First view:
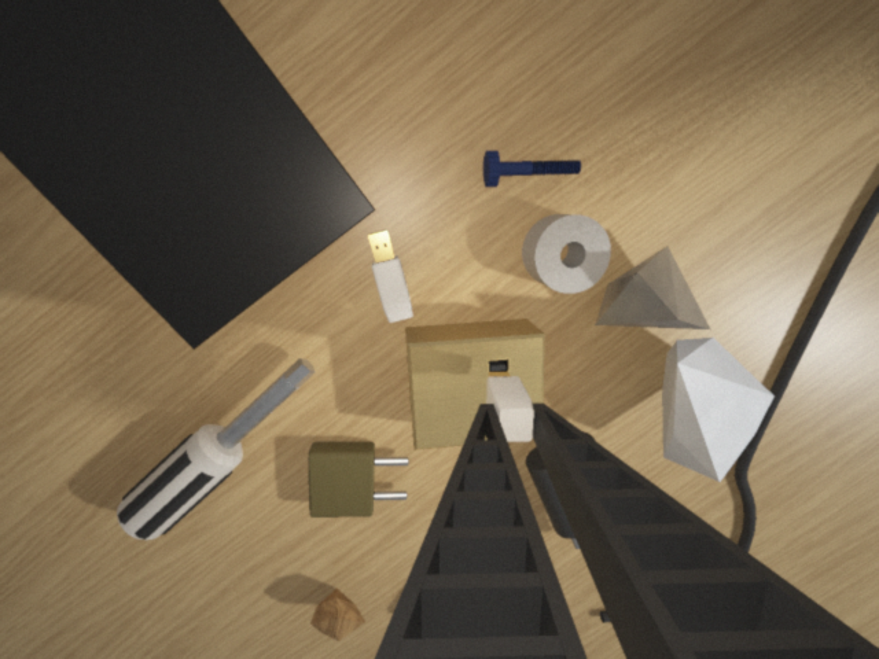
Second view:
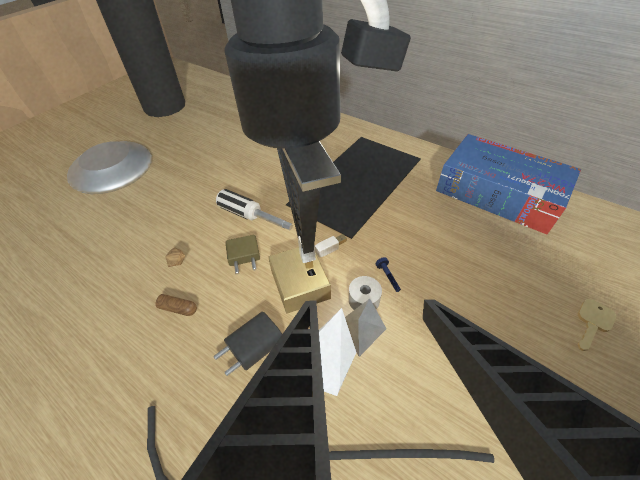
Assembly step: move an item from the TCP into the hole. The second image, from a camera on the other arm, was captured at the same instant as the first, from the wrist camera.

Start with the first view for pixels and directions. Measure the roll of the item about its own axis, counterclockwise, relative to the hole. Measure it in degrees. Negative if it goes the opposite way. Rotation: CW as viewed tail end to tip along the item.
-3
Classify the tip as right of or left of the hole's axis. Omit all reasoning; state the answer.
left
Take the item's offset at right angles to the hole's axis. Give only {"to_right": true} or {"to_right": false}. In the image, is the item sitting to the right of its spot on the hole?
{"to_right": false}
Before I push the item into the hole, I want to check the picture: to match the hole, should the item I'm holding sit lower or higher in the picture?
higher
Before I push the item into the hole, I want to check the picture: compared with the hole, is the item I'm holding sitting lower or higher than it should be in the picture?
lower
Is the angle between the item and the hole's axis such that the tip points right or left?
right
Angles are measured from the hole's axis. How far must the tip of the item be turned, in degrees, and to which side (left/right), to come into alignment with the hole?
4 degrees, left
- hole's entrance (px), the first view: x=498, y=368
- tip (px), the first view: x=497, y=380
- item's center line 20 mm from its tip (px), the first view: x=506, y=401
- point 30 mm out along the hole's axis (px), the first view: x=517, y=398
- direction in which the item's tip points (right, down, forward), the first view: [-0.03, -0.27, 0.96]
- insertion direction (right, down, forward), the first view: [-0.10, -0.26, 0.96]
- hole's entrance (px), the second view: x=311, y=272
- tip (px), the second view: x=308, y=265
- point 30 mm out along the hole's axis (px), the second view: x=309, y=254
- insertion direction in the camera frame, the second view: [0.04, 0.64, 0.76]
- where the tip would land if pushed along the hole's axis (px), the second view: x=309, y=271
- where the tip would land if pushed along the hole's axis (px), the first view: x=492, y=371
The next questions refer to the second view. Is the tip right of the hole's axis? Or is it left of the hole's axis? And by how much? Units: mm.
1.8 mm left
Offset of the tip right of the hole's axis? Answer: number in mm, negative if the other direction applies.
-1.8
